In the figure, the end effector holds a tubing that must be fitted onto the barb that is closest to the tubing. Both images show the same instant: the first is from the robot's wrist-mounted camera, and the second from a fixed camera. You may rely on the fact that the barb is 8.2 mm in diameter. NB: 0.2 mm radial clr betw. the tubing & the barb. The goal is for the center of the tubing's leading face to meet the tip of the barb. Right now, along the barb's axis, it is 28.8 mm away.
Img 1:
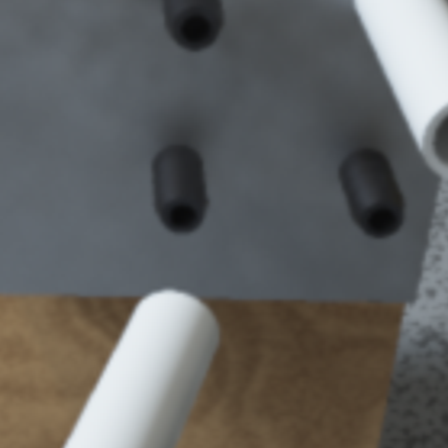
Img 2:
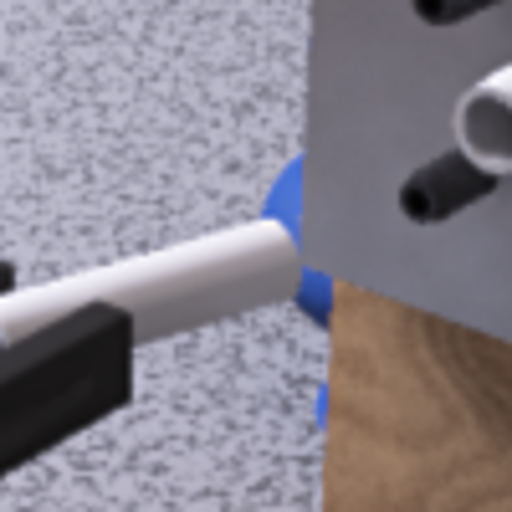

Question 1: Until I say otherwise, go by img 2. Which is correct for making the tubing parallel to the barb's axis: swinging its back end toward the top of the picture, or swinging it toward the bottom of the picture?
Down

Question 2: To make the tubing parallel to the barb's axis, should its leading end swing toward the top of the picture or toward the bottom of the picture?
Up

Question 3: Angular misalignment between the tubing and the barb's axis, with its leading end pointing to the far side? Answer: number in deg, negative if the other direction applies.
-15

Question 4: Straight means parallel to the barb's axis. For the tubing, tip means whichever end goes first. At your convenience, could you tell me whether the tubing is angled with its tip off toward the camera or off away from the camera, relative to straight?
Toward

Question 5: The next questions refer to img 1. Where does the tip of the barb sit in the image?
[182, 215]

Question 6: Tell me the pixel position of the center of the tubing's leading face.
[177, 326]

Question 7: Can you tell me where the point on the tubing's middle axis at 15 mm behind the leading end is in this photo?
[142, 401]

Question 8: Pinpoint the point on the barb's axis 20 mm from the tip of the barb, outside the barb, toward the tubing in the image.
[190, 294]

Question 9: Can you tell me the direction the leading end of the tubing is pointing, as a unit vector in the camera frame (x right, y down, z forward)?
[0.33, -0.53, 0.78]

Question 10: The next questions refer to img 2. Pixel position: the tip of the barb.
[417, 202]

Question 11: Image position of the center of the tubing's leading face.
[279, 260]

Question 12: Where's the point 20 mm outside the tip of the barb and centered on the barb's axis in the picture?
[332, 250]

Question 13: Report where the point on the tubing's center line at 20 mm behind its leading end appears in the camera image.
[151, 298]

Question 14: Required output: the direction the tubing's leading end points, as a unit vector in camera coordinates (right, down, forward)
[0.84, -0.31, 0.45]

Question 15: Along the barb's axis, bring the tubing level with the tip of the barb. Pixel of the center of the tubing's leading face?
[404, 189]

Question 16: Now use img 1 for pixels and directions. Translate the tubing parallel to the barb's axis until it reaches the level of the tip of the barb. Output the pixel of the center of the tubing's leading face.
[167, 208]

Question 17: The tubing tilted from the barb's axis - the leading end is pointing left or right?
Right
